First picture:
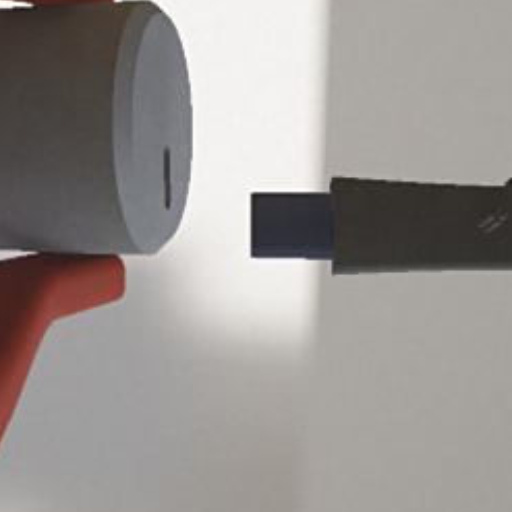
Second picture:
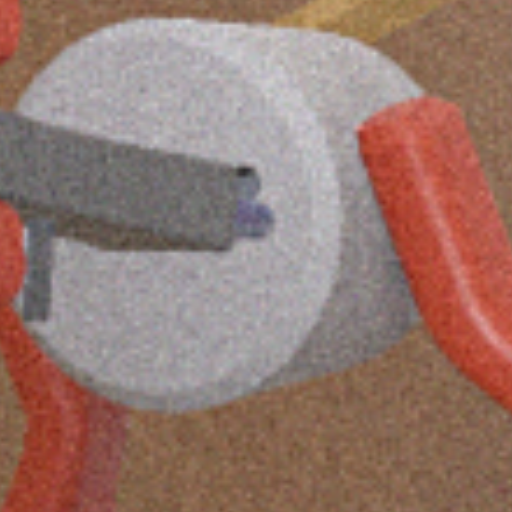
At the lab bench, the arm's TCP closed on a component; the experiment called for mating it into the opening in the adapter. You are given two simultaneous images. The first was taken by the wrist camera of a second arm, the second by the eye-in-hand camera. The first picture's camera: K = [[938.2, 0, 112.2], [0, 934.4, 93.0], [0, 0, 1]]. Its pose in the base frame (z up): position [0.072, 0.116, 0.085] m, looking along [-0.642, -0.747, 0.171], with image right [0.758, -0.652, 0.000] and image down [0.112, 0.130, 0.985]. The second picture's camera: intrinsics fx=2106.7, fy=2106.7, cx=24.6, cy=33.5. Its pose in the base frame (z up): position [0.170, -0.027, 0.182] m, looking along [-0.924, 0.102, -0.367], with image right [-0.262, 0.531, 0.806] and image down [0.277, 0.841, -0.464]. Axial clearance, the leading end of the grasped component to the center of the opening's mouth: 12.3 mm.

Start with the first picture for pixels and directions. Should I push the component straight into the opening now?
Not yet. Tilt the component's back end 8.7 degrees closer to the camera, pivoting on its tip. Twist it 15.1 degrees counterclockwise, as seen from its back end. Move the component 6.4 mm up in the image and 3.2 mm farther from the camera. Then slide it straight in.

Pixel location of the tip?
(249, 224)

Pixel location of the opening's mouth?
(167, 177)

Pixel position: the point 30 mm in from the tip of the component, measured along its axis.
(485, 228)

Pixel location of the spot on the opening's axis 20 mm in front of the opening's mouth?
(310, 178)

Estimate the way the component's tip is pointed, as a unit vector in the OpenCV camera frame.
[-0.99, 0.01, 0.17]

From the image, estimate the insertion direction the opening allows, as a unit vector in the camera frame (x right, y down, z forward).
[-0.95, 0.02, 0.32]

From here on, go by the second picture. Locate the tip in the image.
(227, 221)

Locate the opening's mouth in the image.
(216, 192)

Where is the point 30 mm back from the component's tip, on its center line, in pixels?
(39, 177)

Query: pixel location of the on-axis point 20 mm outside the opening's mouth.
(111, 200)

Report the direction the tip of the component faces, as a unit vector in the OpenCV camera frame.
[0.53, 0.18, 0.83]

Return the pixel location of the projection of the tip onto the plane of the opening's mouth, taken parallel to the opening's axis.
(286, 215)

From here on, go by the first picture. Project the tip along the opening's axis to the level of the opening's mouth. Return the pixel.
(160, 222)
